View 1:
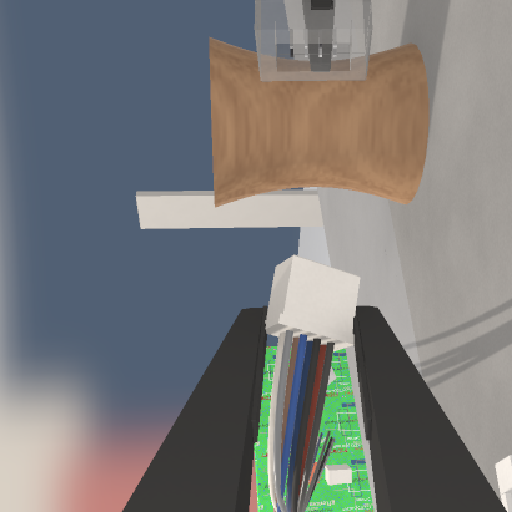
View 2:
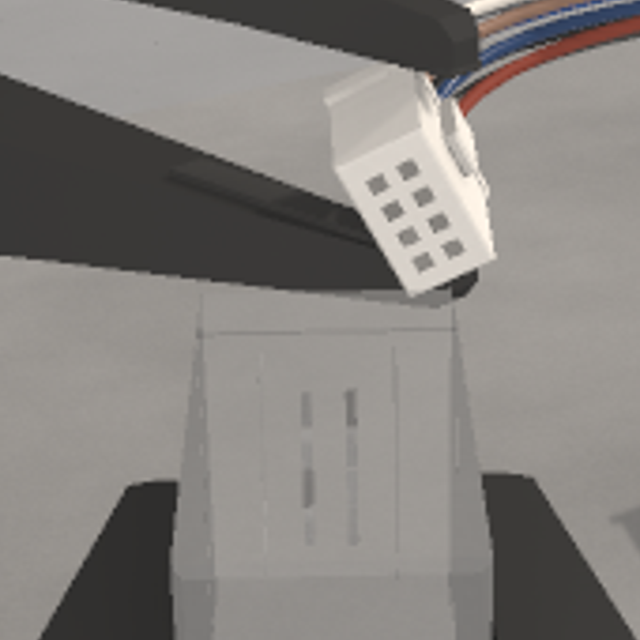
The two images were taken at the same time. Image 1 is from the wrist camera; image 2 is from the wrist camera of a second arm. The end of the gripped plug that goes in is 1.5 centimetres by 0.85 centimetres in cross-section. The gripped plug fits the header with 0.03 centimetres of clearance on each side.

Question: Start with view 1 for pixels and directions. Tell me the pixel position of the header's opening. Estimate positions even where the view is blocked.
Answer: (313, 57)
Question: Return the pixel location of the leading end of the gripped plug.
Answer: (317, 270)
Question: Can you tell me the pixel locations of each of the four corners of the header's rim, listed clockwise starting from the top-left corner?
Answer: (274, 43), (352, 43), (349, 70), (277, 71)
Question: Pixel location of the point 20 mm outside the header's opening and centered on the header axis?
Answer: (315, 143)
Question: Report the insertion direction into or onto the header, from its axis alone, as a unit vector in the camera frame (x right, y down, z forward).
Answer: [-0.02, -0.96, 0.28]
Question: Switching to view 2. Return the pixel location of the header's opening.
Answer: (329, 444)
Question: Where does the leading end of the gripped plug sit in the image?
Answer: (416, 216)
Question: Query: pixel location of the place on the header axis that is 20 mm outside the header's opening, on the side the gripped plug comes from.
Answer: (326, 328)
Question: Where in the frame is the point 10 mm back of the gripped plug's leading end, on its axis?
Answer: (409, 161)
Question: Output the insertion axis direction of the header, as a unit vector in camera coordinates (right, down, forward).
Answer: [0.01, 0.48, -0.88]
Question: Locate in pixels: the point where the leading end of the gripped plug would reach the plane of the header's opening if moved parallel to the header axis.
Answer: (445, 443)
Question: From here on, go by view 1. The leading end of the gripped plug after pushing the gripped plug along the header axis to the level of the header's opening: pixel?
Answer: (314, 81)
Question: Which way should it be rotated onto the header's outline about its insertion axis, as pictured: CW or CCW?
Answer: CCW
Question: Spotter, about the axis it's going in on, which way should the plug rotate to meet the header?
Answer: Counterclockwise
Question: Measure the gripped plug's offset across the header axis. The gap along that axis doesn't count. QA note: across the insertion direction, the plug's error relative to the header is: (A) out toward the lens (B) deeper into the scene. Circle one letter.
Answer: B
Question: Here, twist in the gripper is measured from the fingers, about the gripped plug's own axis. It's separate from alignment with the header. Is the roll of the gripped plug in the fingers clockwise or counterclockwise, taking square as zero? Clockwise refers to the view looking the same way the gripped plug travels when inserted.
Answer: Clockwise
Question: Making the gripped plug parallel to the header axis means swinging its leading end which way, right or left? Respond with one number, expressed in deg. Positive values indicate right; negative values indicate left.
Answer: -9
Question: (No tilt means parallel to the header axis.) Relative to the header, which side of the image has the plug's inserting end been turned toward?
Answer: Right
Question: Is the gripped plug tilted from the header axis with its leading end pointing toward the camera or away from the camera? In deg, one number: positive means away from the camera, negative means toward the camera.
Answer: 1
